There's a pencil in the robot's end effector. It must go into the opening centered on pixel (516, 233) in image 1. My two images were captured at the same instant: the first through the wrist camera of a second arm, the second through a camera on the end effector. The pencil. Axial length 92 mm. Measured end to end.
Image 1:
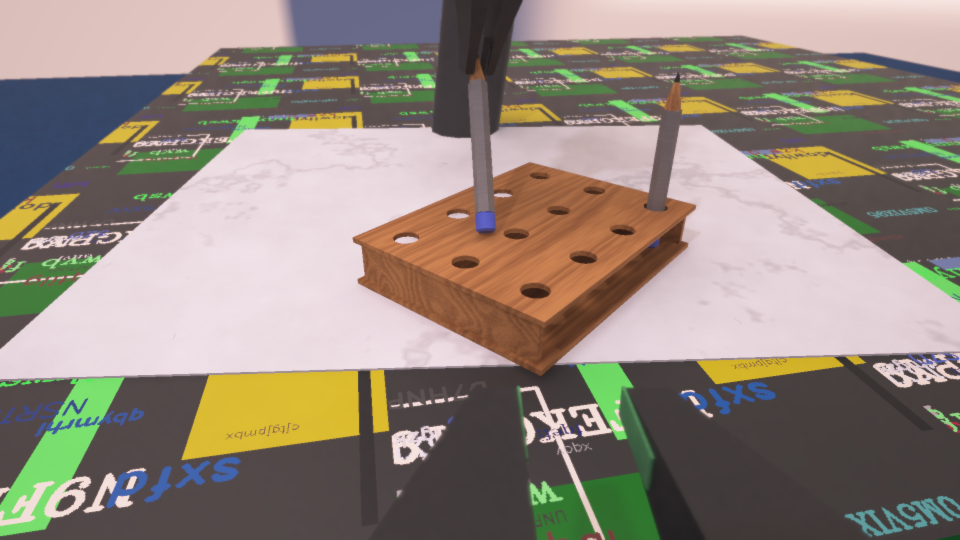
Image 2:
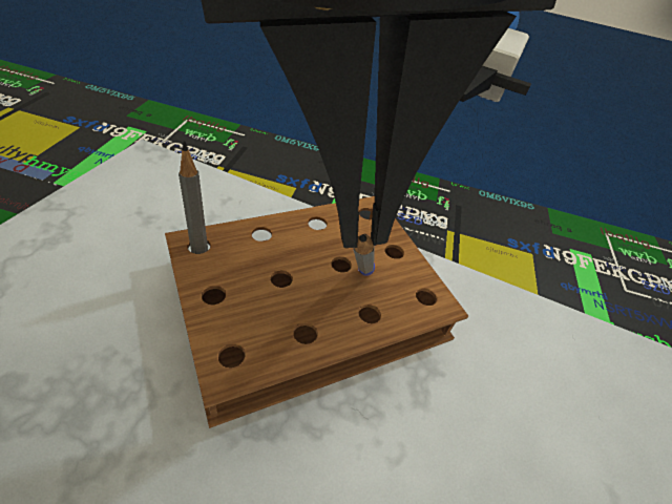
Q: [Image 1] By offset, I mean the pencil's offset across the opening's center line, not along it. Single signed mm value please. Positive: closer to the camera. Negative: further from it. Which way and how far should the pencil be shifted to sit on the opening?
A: -4
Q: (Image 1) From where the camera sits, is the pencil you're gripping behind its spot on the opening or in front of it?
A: In front
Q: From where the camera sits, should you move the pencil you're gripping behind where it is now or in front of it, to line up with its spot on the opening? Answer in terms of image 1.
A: Behind
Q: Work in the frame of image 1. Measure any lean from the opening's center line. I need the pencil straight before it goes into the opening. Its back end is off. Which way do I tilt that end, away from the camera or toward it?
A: Toward the camera.
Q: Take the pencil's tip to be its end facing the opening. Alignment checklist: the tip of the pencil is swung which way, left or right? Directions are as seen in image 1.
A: right
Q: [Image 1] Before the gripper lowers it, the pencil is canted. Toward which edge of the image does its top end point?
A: Left
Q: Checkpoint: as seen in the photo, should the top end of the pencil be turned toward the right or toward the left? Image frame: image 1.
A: right
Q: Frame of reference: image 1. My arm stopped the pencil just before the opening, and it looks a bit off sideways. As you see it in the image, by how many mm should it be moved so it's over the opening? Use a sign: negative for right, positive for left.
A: -15 mm
